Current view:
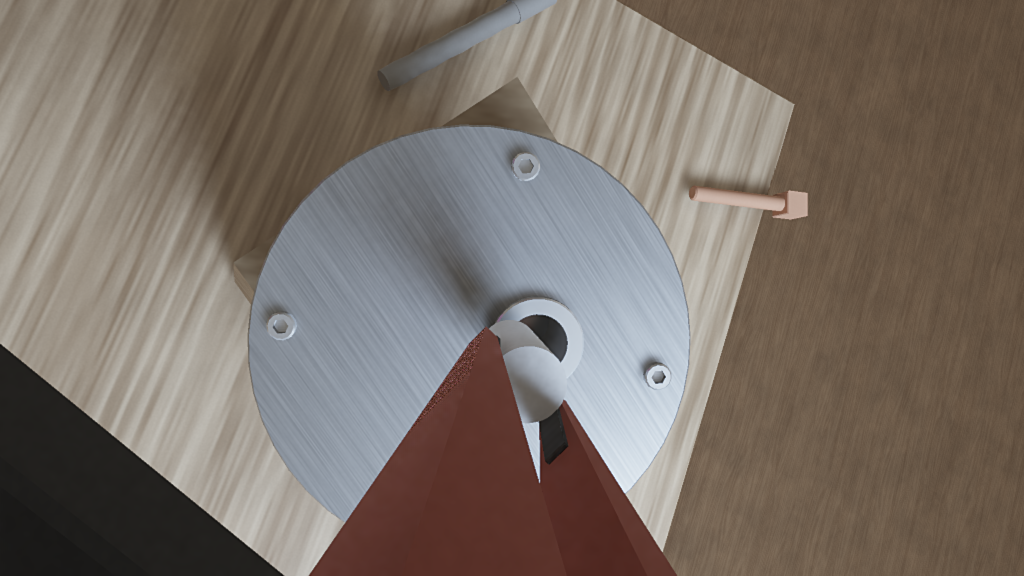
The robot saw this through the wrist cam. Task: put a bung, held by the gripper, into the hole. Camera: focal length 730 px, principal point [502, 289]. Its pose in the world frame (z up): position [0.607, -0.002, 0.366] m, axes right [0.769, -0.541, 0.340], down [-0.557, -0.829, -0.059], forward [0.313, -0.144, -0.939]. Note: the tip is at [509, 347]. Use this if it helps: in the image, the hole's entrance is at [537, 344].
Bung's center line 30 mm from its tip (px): [525, 380]
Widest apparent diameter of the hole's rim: 61 px
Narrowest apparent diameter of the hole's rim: 59 px
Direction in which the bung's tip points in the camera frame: [-0.09, -0.12, 0.99]

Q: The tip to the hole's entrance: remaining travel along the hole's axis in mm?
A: Unclear from nearly end-on: roughly 3 to 21 mm. A look from the side would help.
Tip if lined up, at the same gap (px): [541, 350]
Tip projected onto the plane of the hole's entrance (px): [506, 341]
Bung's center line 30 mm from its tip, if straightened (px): [521, 381]

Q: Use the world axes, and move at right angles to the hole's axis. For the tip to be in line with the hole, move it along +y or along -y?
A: -y

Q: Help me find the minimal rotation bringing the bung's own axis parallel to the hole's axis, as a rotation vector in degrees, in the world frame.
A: [-1, -1, 0]

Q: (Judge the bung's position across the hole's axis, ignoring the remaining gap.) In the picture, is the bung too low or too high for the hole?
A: It's too high in the picture.

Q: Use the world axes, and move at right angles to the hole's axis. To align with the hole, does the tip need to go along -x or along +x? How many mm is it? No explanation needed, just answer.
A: +x, 5.3 mm

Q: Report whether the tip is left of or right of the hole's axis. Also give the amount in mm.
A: Left, 7.2 mm

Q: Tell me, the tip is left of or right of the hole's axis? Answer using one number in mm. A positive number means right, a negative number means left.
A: -7.2

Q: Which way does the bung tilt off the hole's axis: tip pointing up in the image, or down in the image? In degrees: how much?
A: 0 degrees

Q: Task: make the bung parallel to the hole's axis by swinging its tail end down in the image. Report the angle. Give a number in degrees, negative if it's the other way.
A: 0

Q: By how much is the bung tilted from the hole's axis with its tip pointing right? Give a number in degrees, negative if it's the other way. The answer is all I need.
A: -1

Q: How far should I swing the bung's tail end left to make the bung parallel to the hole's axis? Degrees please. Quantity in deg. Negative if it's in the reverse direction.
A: 1
